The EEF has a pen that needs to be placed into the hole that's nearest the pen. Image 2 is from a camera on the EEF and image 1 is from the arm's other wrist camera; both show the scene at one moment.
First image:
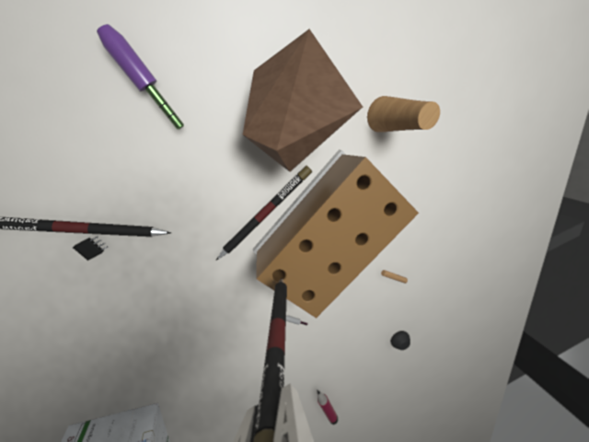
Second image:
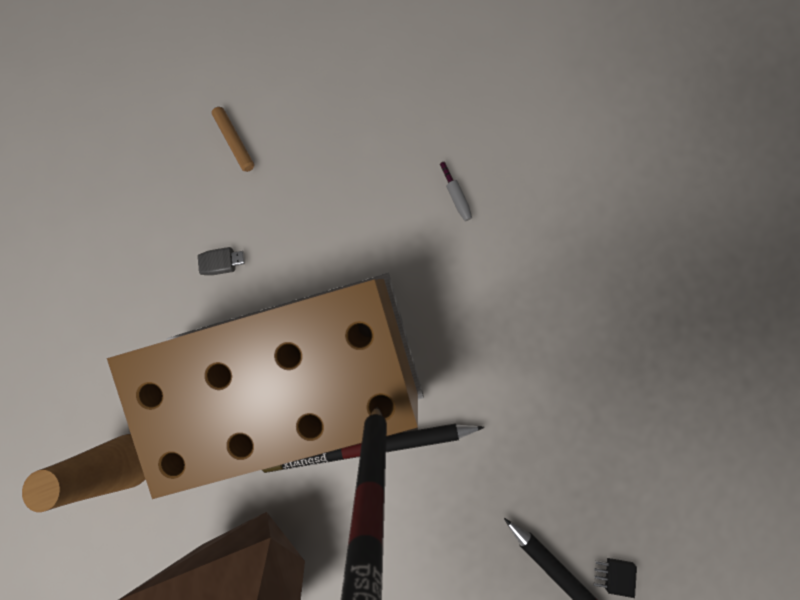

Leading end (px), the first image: (281, 278)
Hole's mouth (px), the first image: (279, 276)
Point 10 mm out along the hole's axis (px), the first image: (280, 283)
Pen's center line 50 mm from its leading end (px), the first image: (278, 318)
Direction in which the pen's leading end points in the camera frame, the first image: [-0.01, -0.21, 0.98]
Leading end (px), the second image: (376, 407)
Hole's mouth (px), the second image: (380, 407)
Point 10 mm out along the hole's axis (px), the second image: (378, 414)
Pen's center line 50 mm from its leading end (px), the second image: (370, 482)
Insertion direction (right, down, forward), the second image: [0.04, -0.06, 1.00]
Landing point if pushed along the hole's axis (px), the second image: (377, 405)
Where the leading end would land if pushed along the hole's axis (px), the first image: (281, 275)

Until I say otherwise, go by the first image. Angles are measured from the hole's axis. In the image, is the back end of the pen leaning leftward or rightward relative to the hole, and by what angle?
Leftward, 7°

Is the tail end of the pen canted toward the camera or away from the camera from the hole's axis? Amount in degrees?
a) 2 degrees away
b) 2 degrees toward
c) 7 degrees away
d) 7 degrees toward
d

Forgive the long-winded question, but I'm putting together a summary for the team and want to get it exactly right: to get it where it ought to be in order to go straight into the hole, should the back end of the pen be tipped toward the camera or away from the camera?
Away

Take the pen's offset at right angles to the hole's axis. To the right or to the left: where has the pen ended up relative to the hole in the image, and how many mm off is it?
To the right, 1.7 mm

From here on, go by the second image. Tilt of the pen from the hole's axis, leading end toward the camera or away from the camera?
Toward

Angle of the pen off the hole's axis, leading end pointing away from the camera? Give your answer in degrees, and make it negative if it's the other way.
-8

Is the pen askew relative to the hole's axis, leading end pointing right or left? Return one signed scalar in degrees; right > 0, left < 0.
-6

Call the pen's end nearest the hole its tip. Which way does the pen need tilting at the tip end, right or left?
Right
